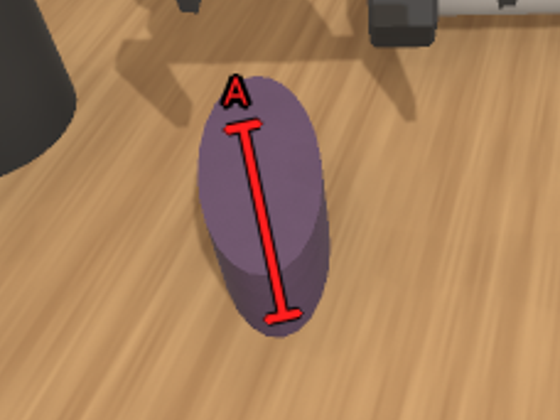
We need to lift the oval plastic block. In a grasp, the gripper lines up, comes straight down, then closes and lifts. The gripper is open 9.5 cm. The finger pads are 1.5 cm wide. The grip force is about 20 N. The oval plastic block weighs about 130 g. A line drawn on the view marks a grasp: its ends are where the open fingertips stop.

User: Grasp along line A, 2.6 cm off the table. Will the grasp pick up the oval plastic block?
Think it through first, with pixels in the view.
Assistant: Open fingertips: (243, 126) and (283, 316)
Way in: a finger hits the oval plastic block at (218, 103).
Answer: No.
